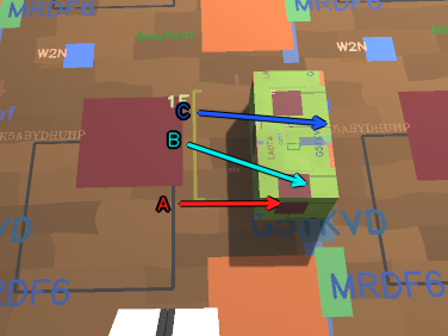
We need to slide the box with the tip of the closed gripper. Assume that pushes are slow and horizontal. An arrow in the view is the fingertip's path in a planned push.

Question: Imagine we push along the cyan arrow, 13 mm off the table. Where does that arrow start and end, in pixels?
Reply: From [188, 144] to [303, 183]

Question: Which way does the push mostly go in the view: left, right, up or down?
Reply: right

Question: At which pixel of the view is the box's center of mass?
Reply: [288, 144]

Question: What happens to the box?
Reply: It slides, and turns counterclockwise by about 45° (seen from above).
